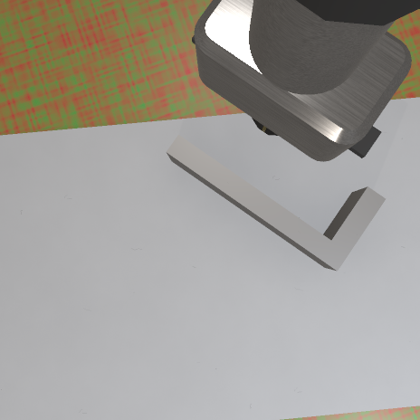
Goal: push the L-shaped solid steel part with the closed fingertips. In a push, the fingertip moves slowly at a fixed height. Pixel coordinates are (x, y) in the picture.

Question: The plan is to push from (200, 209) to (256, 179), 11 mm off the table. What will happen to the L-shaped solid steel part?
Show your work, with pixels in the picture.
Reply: In the picture, it goes mostly right.
The center of mass is at (277, 208).
The push's line passes above the center of mass.
Pushing right, above the center of mass, turns it clockwise.
Answer: It slides, and turns clockwise by about 25° (seen from above).
